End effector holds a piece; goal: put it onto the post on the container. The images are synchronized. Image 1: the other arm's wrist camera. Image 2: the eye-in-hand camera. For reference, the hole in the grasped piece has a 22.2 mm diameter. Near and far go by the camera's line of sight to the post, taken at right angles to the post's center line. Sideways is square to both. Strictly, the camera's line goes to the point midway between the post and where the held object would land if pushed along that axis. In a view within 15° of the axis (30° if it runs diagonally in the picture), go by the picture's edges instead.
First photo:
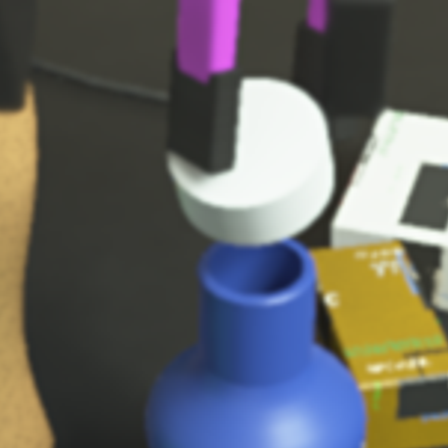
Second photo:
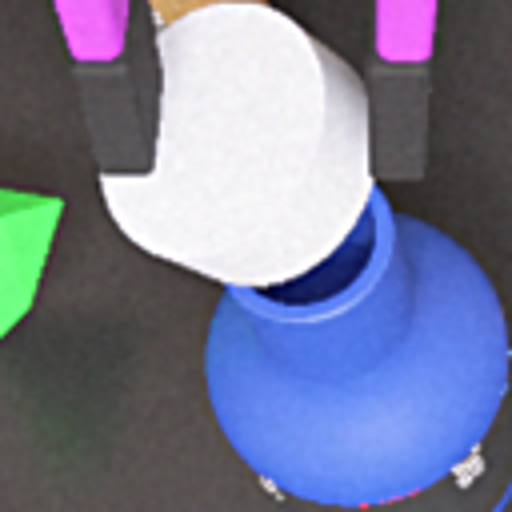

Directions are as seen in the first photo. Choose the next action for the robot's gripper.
Tilt the piece's top 9° right and 19° away from the camera, pivoting on its bottom. Then push it straight on.
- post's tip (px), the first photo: [256, 265]
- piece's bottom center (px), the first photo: [255, 182]
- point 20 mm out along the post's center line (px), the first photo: [257, 173]
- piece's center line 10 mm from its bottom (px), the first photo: [247, 146]
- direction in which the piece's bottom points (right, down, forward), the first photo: [0.17, 0.57, 0.80]
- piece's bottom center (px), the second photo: [267, 162]
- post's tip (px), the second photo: [303, 237]
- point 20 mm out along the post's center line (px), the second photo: [266, 154]
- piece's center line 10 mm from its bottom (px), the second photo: [215, 132]
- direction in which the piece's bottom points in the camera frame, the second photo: [0.50, 0.23, 0.83]
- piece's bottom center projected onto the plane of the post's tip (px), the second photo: [301, 237]
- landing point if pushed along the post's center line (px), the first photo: [255, 266]
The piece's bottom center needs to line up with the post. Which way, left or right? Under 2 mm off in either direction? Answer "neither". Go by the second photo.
neither
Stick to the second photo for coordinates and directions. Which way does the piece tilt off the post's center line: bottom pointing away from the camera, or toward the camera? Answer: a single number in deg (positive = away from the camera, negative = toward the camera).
1
